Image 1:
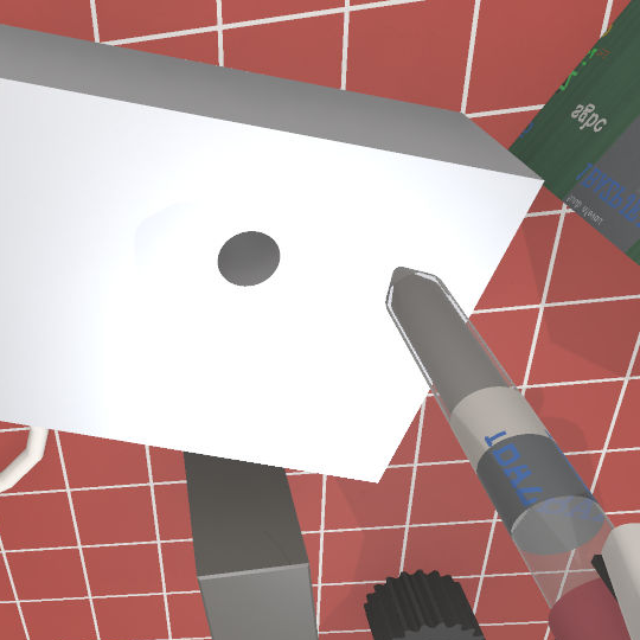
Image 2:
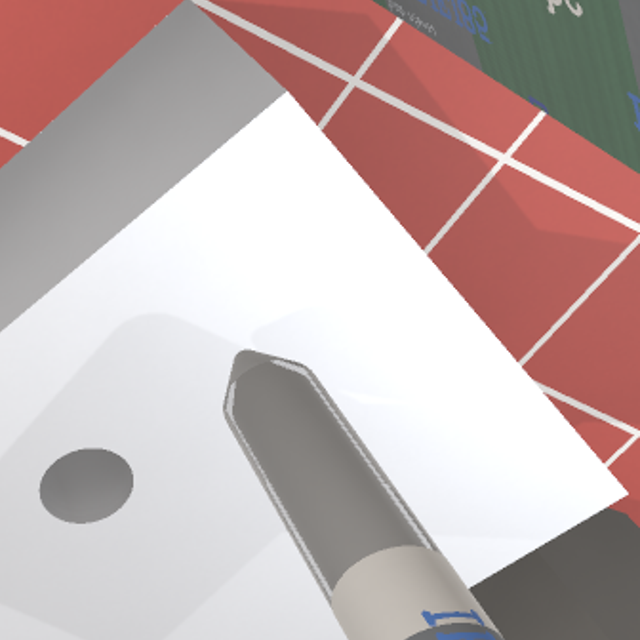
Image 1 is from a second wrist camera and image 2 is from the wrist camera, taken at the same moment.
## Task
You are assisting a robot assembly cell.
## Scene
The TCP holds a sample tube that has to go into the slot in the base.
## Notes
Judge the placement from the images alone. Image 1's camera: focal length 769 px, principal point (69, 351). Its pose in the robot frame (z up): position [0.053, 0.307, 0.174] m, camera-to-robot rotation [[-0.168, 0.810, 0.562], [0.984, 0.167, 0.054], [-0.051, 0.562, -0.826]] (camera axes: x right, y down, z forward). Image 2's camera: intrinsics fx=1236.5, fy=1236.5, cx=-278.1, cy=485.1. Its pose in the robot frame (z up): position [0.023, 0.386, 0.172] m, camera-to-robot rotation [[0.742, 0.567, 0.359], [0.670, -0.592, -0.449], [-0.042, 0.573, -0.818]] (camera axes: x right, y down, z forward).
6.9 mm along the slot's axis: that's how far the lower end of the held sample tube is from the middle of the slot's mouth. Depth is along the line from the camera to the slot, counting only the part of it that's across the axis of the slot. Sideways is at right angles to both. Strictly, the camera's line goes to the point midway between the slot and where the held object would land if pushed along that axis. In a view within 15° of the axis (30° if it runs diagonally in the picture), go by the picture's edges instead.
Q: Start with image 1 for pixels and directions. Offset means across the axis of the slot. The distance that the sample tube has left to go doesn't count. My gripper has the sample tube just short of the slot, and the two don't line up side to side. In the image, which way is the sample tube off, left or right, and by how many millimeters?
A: Right, 23.2 mm
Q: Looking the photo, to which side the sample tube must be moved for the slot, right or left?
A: Left
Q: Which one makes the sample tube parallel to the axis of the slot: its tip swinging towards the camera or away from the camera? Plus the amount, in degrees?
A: 0.6° away
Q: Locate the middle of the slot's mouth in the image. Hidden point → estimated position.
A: (248, 259)
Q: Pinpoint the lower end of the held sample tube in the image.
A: (399, 272)
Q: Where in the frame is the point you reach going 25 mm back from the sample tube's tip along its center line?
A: (448, 350)
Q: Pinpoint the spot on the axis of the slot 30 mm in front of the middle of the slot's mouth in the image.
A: (275, 345)
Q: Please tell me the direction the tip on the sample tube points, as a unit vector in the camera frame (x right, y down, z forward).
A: [0.05, -0.57, 0.82]
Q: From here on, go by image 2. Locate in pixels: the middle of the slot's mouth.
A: (86, 486)
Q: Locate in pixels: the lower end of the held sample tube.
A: (244, 359)
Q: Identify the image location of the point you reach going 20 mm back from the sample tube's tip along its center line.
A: (307, 457)
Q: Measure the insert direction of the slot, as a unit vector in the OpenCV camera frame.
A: [0.04, -0.57, 0.82]
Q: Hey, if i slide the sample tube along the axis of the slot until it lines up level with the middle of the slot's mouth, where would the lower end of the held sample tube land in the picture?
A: (227, 330)
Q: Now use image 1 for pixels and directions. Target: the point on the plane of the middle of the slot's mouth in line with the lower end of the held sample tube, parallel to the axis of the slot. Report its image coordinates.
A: (388, 255)
